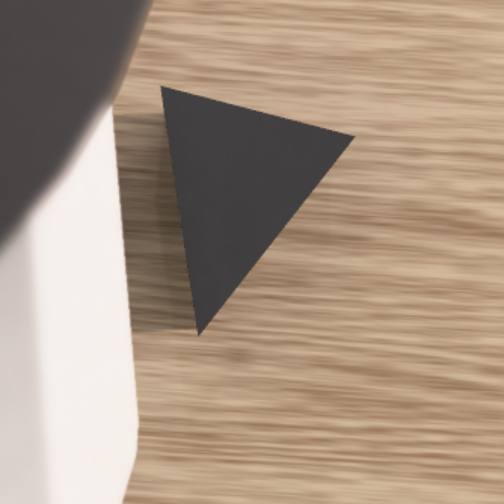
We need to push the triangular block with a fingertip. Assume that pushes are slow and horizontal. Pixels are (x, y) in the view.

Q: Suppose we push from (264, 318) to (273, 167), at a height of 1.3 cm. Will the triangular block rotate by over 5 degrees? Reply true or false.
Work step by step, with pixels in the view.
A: In the view, it goes mostly up.
The center of mass is at (234, 191).
The push's line passes right of the center of mass.
Pushing up, right of the center of mass, turns it counterclockwise.
Answer: true
